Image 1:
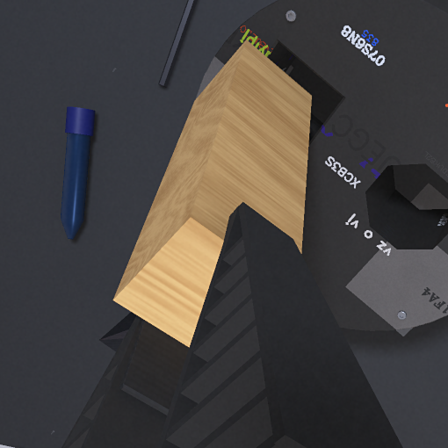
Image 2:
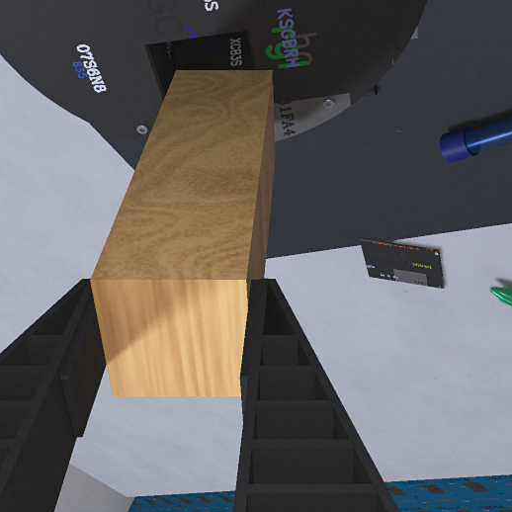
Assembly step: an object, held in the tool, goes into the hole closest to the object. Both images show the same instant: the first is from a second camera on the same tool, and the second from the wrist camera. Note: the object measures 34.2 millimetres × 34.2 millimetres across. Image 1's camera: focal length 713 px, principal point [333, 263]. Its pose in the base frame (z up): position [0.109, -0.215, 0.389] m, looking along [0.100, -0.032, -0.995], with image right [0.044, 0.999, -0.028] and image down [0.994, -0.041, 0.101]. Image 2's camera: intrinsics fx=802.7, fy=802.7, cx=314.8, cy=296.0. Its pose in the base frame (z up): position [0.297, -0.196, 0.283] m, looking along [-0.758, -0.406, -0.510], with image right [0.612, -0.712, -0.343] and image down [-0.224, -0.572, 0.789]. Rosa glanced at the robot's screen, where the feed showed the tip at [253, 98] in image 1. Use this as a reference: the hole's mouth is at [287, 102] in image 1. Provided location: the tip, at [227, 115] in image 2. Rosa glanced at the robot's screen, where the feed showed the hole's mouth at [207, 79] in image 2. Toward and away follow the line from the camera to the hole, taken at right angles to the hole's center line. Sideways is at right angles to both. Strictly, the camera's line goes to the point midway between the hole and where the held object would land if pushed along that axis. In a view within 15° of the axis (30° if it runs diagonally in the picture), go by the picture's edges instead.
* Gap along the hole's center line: 8.2 mm
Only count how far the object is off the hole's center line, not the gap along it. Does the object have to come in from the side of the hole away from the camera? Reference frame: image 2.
Yes
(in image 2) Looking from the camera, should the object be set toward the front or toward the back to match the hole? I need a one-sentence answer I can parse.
It should be set toward the front.
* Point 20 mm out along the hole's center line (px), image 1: [269, 113]
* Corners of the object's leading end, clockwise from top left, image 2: [176, 70], [272, 70], [275, 158], [185, 158]
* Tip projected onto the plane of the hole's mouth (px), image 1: [260, 94]
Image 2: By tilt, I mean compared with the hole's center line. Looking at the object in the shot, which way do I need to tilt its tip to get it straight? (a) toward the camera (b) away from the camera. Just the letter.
a
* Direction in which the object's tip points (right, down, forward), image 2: [0.00, -0.58, 0.82]
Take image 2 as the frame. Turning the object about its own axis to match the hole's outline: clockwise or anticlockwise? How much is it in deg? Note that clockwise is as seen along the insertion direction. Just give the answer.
7.0° anticlockwise
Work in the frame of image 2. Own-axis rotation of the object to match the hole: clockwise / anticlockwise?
Anticlockwise
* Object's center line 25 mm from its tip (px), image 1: [247, 123]
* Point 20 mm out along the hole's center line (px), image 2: [207, 116]
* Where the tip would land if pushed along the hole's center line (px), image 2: [227, 100]
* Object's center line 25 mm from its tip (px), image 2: [220, 144]
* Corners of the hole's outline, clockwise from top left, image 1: [277, 42], [342, 98], [296, 159], [234, 106]
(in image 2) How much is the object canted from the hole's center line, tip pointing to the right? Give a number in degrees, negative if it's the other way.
+5.9
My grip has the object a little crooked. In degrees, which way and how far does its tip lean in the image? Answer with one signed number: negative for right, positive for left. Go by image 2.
-5.9°
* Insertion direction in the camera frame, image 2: [-0.08, -0.81, 0.58]
